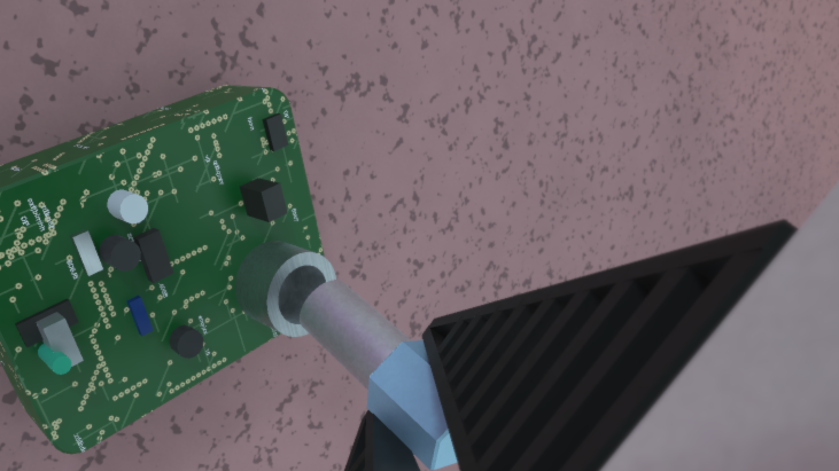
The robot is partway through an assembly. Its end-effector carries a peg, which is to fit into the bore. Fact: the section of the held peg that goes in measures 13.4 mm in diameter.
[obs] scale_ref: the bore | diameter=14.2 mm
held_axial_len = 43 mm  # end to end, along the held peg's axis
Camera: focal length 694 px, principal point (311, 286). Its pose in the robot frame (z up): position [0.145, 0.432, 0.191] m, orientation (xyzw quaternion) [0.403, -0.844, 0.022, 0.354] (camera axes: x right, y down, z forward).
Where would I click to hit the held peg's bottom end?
(323, 305)
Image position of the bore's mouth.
(303, 294)
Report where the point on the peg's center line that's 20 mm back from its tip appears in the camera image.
(384, 360)
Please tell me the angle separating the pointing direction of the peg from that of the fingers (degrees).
46
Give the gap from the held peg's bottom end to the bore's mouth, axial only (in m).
0.0088
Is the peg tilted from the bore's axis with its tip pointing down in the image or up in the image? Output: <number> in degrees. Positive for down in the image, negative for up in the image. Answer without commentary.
-16
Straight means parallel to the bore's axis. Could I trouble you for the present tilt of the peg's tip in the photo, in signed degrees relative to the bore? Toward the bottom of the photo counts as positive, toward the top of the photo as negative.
-16°
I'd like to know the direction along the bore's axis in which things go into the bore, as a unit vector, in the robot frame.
[0.00, 0.00, -1.00]
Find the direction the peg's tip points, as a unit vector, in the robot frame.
[0.30, -0.15, -0.94]
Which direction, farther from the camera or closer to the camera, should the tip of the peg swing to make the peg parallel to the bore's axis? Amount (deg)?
11 degrees farther
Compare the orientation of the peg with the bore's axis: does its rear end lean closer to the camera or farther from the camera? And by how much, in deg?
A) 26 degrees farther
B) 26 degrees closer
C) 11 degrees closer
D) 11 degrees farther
D
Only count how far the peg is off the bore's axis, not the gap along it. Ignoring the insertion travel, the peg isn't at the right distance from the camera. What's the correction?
Move it farther from the camera.
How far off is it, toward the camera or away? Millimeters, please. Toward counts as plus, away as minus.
+0.9 mm
